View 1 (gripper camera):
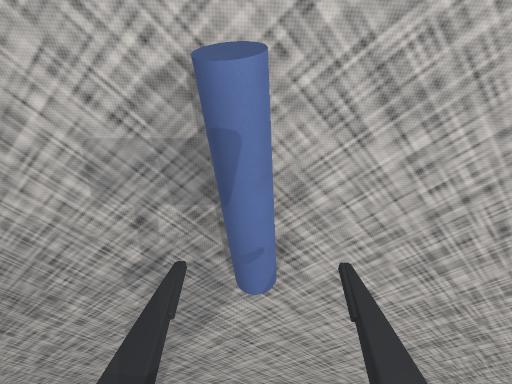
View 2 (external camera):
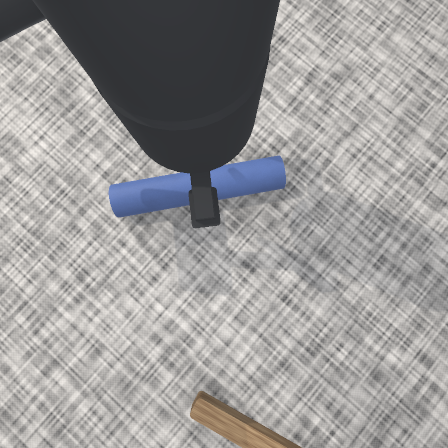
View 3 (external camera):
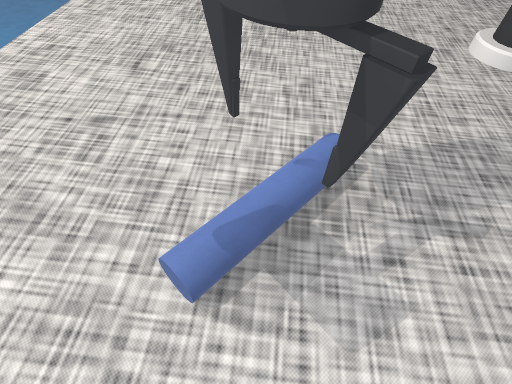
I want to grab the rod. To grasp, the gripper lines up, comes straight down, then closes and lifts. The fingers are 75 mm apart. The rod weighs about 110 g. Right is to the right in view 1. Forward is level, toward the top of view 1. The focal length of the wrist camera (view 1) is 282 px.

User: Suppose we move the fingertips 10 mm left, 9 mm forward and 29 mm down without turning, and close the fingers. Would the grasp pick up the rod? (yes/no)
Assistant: no
